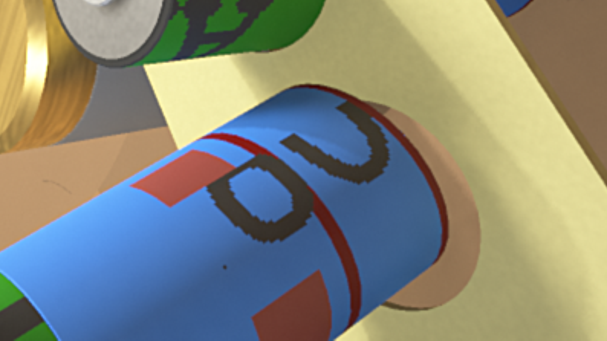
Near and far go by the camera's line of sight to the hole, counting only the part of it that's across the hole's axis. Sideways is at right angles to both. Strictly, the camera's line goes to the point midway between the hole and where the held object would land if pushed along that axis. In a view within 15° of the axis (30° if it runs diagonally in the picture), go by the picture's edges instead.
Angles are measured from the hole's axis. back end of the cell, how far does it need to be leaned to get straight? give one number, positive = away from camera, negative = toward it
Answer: -11°

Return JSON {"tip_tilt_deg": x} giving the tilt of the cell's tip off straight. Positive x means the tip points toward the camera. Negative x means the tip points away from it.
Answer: {"tip_tilt_deg": 11}

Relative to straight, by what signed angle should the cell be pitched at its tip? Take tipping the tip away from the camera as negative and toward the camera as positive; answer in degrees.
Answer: -11°

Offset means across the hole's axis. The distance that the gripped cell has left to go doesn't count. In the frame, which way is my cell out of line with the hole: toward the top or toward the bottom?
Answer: top

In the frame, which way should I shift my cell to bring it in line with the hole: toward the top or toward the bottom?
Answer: bottom

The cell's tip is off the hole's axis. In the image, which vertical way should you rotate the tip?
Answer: Down
